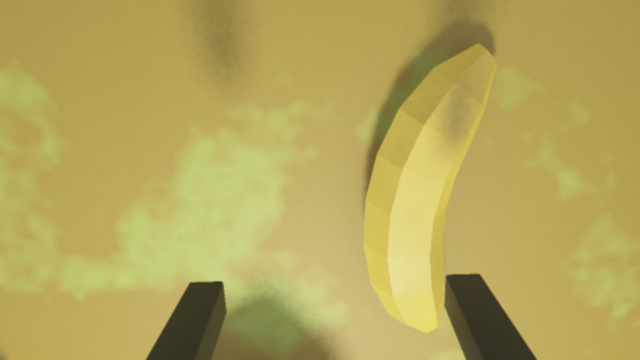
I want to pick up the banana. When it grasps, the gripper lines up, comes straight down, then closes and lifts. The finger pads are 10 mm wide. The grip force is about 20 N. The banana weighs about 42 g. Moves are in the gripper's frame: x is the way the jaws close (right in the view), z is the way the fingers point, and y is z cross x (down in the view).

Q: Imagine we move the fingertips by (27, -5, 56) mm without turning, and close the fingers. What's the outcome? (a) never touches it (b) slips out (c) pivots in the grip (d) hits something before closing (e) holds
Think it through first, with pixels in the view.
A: Open fingertips: (325, 200) and (484, 195)
Their height above the table: 4 mm
Way in: clear.
The fingers overlap it by 20 mm from their tips.
Width at the pads: 29 mm
Once gripped, the pads press on it about 10° from head-on.
Weight: about 42 g
Center of mass: (418, 203), 4 mm horizontally from the middle of where it's gripped
The pads can hold that.
Answer: e
